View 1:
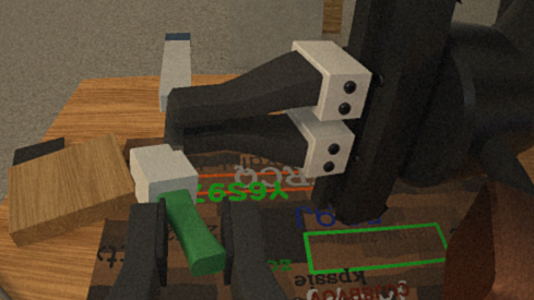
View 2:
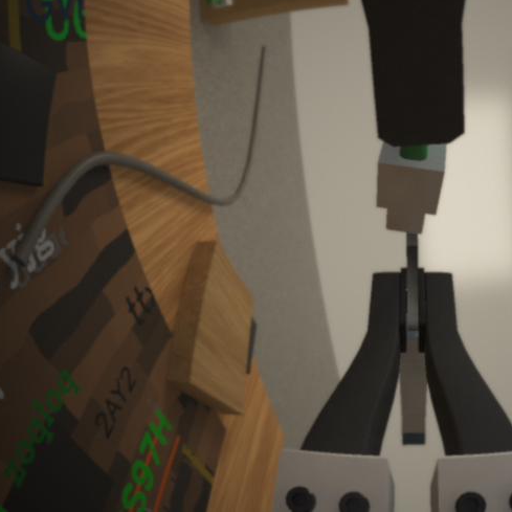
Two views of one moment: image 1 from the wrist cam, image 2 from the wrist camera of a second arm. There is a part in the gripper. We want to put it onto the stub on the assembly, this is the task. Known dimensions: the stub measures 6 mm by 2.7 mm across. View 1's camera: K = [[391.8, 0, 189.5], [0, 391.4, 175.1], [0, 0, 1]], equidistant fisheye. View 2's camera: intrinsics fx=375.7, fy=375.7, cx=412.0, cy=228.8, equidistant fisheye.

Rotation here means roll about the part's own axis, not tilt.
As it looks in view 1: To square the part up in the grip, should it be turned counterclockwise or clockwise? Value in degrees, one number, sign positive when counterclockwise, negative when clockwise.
6
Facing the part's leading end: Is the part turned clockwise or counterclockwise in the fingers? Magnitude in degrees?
6° counterclockwise
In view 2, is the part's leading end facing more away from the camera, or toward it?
away
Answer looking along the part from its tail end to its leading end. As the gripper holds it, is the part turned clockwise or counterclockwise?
clockwise
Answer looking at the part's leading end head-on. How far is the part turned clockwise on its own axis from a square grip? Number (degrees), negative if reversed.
-6
